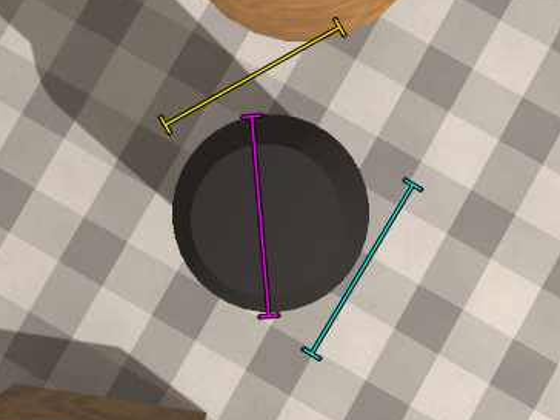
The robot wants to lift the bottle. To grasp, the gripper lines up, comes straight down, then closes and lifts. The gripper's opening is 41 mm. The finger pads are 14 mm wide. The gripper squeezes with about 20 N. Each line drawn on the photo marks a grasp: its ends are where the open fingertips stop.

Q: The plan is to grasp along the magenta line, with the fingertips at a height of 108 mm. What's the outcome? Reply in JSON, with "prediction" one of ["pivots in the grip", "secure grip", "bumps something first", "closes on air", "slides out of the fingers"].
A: {"prediction": "secure grip"}
